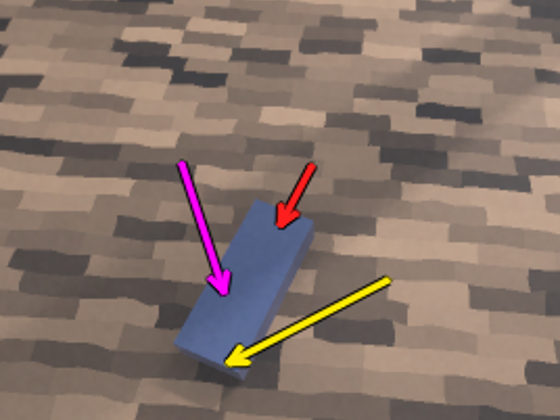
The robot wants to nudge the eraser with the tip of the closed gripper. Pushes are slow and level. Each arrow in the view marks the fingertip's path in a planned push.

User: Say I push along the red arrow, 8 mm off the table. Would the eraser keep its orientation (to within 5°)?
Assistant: Yes

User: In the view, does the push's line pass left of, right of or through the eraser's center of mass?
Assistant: Through it

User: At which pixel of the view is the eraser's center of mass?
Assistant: [249, 285]

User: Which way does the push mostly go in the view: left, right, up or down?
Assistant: down
